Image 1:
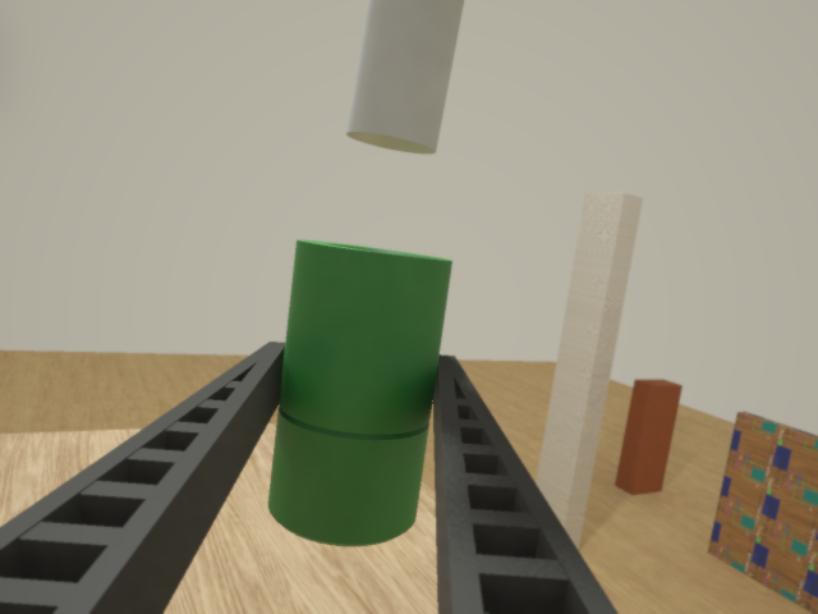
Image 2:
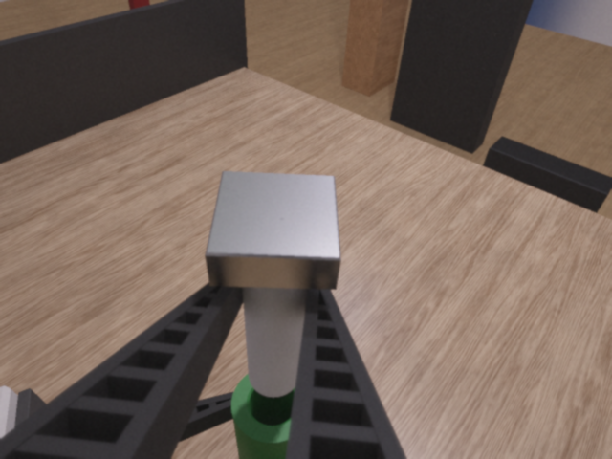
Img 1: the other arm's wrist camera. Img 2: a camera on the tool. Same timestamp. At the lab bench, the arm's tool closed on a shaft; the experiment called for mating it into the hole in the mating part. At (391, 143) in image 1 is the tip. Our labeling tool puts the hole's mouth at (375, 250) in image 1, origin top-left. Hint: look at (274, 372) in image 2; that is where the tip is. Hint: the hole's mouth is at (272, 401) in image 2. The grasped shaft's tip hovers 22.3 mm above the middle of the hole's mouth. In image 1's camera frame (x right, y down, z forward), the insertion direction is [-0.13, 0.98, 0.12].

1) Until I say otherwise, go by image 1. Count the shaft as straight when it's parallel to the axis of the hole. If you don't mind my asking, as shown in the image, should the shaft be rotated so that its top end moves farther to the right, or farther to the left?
Its top end should move 3° farther to the left.
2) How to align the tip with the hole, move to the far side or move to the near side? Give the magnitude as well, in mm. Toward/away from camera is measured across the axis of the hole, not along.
near side, 0.6 mm
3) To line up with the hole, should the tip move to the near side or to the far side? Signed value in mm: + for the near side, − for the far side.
0.6
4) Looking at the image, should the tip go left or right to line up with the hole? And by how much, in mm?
left, 0.5 mm
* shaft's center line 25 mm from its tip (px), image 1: (413, 18)
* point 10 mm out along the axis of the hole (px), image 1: (381, 202)
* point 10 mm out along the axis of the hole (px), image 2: (272, 388)
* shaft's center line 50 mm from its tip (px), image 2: (275, 288)
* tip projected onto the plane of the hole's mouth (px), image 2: (274, 401)
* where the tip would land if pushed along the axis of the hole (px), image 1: (377, 250)
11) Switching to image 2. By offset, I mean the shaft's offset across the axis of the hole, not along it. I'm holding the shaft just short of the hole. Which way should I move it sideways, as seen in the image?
Left.
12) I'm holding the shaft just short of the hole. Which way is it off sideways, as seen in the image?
Right.
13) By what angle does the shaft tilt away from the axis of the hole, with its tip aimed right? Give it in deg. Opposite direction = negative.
-1
